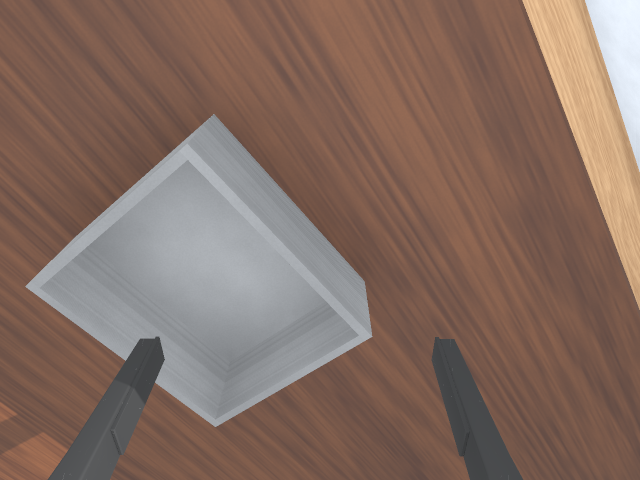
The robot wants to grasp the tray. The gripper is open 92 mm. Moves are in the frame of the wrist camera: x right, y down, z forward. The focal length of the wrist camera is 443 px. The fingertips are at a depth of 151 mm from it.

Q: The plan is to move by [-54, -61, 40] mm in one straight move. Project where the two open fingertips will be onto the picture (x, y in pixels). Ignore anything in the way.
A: [69, 184] and [282, 184]

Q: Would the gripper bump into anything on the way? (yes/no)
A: yes

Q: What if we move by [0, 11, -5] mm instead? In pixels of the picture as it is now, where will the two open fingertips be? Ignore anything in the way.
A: [156, 386] and [437, 387]

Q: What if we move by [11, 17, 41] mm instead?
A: [220, 364] and [434, 364]

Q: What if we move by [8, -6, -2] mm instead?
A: [182, 330] and [457, 331]

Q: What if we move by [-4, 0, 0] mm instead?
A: [149, 347] and [420, 348]

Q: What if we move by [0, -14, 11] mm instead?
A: [173, 302] and [425, 303]

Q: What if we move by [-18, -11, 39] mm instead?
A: [152, 299] and [368, 299]

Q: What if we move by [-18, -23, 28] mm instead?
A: [141, 274] and [369, 274]
